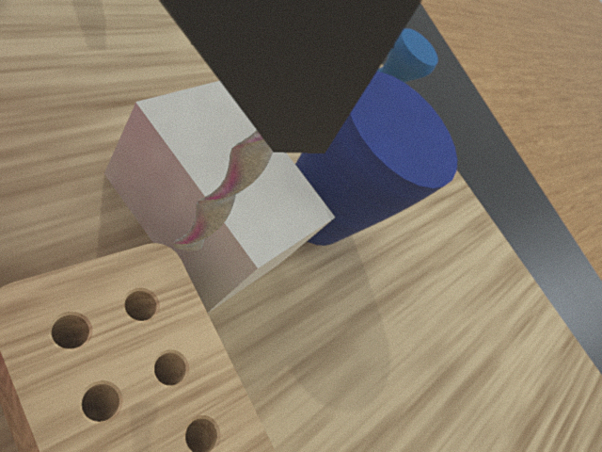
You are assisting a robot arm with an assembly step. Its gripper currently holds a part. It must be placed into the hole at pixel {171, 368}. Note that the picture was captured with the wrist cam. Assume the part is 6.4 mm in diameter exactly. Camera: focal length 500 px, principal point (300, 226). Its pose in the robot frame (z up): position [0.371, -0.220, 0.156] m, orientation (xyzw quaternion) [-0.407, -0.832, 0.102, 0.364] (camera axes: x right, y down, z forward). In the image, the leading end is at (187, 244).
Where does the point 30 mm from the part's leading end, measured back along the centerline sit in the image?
(250, 156)
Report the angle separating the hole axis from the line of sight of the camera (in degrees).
23.5°
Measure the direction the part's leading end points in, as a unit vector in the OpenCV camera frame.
[-0.50, 0.51, 0.70]
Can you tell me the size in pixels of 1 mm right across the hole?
4.2
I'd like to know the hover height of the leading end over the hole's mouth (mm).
27.3 mm
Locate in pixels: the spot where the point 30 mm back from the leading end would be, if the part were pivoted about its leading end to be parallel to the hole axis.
(254, 163)
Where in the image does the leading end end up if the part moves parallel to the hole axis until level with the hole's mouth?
(147, 293)
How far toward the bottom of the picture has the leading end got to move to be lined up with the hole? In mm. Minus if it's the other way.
+17.0
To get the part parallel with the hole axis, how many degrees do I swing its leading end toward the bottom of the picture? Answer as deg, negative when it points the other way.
-2.5
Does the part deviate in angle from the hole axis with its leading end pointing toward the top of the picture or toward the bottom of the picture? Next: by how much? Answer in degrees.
down, 2.5°
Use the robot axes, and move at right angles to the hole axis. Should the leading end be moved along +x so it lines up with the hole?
yes
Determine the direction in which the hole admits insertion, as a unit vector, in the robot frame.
[0.00, 0.00, -1.00]
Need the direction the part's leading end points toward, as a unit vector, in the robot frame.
[0.03, 0.04, -1.00]
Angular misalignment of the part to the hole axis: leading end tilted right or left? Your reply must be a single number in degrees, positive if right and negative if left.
+1.5
